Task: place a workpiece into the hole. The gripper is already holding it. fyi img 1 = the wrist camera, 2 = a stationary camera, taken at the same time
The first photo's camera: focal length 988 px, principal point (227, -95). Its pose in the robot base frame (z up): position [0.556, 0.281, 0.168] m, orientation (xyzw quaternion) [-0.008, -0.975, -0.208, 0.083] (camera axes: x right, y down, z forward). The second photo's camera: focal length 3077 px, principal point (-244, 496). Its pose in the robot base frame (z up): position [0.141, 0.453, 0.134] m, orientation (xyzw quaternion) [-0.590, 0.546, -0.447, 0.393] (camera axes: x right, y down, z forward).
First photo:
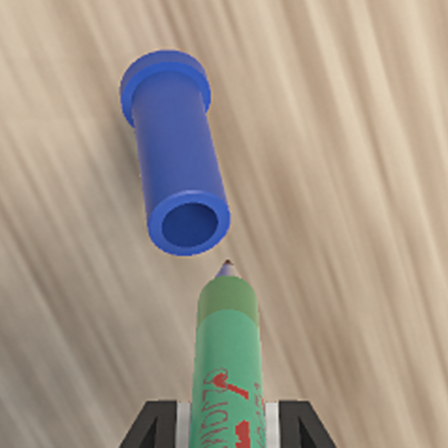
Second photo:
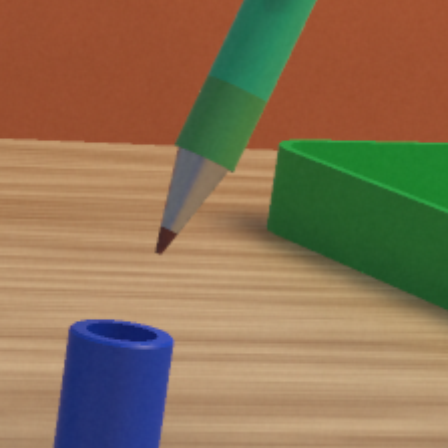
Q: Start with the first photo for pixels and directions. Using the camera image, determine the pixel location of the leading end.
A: (227, 262)

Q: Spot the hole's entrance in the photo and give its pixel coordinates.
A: (189, 225)

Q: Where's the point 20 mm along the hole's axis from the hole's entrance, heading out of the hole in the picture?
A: (207, 318)

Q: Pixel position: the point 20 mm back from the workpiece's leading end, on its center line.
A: (227, 327)

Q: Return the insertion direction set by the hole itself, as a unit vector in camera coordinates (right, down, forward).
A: [-0.16, -0.40, 0.90]

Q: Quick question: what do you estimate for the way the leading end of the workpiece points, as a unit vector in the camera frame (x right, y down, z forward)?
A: [0.00, -0.08, 1.00]

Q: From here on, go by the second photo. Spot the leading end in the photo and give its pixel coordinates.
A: (157, 253)

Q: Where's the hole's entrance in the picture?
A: (121, 331)

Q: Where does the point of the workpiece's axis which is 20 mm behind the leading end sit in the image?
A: (225, 113)

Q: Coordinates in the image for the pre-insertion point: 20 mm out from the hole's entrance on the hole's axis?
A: (142, 184)

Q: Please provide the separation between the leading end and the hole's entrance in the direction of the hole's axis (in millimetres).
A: 11.9

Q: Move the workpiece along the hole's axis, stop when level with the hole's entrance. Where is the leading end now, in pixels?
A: (145, 341)

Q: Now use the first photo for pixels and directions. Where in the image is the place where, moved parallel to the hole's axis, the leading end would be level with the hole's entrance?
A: (216, 210)

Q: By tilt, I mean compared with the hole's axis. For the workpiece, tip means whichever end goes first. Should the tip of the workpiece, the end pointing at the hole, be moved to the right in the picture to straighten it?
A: No

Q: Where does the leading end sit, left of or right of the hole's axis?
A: right

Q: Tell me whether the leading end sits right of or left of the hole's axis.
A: right

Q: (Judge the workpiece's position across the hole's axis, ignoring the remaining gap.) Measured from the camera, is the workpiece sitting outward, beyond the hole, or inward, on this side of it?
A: Inward

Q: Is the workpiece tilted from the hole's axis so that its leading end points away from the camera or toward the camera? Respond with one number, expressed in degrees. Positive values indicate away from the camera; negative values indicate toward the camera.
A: 21

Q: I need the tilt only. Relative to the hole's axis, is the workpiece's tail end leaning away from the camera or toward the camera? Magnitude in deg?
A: 21° toward

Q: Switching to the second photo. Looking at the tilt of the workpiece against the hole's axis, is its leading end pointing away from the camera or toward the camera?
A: toward

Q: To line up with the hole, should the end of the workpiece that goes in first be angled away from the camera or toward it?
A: away
